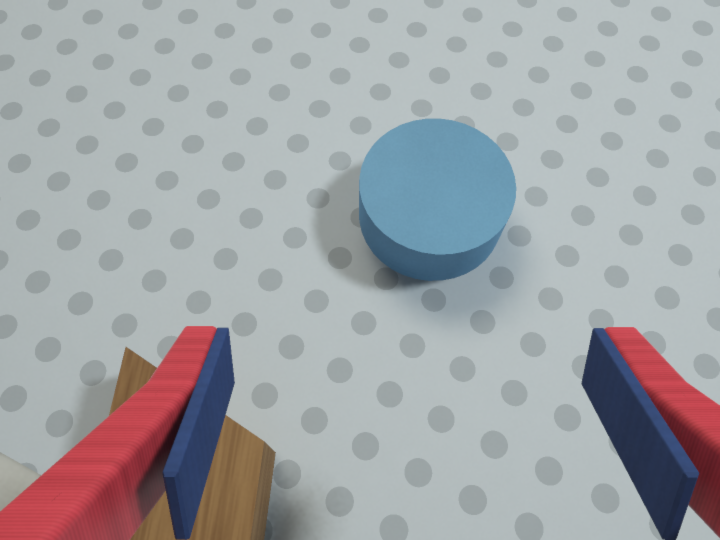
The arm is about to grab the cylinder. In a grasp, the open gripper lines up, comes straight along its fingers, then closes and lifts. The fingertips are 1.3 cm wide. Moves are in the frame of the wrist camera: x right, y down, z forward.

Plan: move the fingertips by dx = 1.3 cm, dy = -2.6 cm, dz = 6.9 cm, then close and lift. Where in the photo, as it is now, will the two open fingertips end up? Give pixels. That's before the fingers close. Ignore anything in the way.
[321, 237] and [545, 237]

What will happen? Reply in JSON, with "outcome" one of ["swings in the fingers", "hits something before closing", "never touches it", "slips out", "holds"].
{"outcome": "never touches it"}

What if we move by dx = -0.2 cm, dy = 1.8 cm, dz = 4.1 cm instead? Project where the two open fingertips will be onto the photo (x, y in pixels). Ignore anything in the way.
[257, 403] and [519, 403]

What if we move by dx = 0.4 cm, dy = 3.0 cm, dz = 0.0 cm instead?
[253, 512] and [607, 513]

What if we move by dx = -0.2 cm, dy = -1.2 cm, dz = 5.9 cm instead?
[267, 284] and [502, 284]
